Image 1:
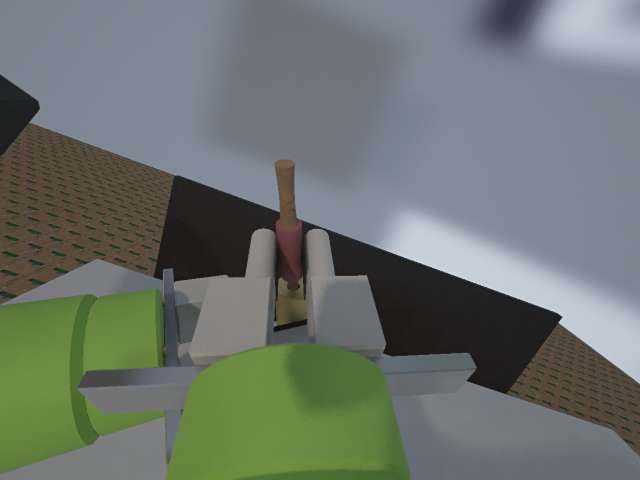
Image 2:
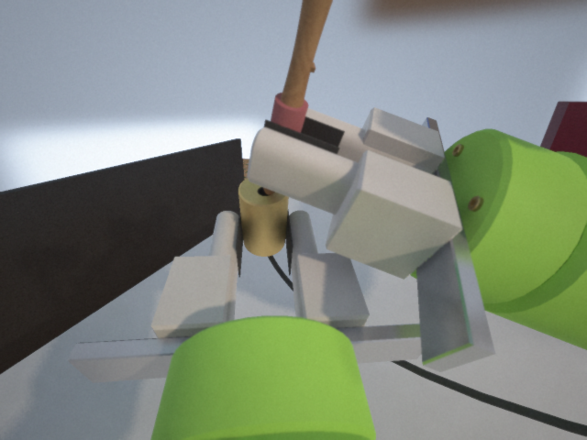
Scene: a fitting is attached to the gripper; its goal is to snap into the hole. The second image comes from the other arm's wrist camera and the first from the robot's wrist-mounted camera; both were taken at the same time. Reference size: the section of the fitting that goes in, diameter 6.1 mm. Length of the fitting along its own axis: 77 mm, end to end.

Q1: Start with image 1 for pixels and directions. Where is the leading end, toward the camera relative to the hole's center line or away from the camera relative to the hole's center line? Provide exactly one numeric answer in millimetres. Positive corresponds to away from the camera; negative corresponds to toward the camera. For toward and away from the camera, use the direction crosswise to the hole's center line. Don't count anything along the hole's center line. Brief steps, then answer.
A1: Image 1: leading end at (293, 288), hole at (293, 286)
Image 2: leading end at (269, 191), hole at (265, 191)
Let g be the gap along the axis, d the offset away from image 1's camera, and s the offset to the right in image 1
s ≈ -0.2 mm
In image 1 it looks -1.0 mm out along the axis: 0.78 g + 0.63 d = -1.0
In image 2 it looks 2.0 mm across the axis (right is positive): -0.94 d + 0.35 s = 2.0
Solving: g = 0.5 mm, d = -2.2 mm
So: -2.2
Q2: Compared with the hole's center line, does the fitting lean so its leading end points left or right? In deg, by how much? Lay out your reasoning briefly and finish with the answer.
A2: Leading end at (293, 288)
50 mm back along its center line: (288, 217)
If it were straight, that would be at (292, 207)
The difference has a component of 4.2 px left
At about 2.12 px/mm, that's 4.2 / 2.12 = 2.0 mm
Its back end leans asin(2.0 / 50) = 2° that way, so its leading end points right
So: right, 2°
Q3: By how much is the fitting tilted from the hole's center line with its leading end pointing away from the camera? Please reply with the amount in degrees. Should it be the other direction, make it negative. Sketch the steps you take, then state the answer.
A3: Leading end at (293, 288)
50 mm back along its center line: (288, 217)
If it were straight, that would be at (292, 207)
The difference has a component of 8.3 px toward the camera
At about 0.87 px/mm, that's 8.3 / 0.87 = 9.5 mm
Its back end leans asin(9.5 / 50) = 11° that way, so its leading end points away from the camera
So: +11
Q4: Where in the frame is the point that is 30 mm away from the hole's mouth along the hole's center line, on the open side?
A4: (293, 241)
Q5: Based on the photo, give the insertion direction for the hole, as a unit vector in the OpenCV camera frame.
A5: [-0.04, 0.87, 0.50]
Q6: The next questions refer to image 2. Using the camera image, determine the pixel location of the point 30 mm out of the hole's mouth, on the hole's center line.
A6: (264, 134)
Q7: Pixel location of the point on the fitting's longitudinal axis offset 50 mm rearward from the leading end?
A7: (294, 91)
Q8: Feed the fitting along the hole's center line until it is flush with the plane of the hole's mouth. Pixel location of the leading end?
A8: (269, 192)
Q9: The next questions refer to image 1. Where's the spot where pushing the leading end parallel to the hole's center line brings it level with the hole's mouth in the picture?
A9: (293, 288)
